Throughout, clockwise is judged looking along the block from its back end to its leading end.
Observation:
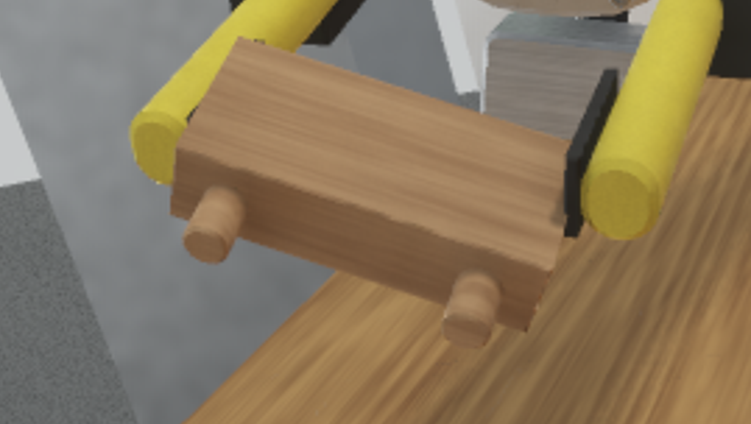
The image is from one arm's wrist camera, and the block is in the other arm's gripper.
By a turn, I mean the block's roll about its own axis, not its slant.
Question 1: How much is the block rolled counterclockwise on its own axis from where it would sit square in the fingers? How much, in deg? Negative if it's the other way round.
17
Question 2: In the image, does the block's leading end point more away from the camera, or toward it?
Toward
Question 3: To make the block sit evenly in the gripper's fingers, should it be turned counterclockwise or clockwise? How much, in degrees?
Clockwise, 17°
